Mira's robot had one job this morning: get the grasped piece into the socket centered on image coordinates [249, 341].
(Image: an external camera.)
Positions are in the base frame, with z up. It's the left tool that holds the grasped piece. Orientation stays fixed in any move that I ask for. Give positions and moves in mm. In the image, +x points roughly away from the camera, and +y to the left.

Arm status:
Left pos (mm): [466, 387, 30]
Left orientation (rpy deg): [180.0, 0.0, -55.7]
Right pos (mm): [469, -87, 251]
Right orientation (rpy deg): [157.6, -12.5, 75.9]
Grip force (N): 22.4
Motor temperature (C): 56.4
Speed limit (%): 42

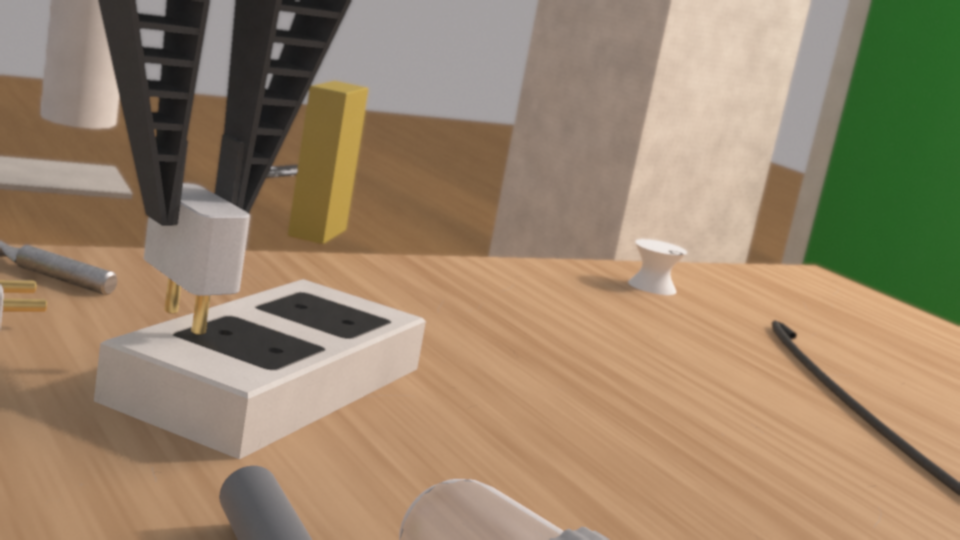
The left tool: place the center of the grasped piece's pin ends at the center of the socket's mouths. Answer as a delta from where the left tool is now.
[-6, -21, -1]
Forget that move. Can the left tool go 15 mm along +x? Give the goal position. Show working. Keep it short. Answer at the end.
Now at [466, 387, 30]
Move by [15, 0, 0]
x: 466 + 15 = 481
y: 387 + 0 = 387
z: 30 + 0 = 30
Answer: [481, 387, 30]
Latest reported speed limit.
42%
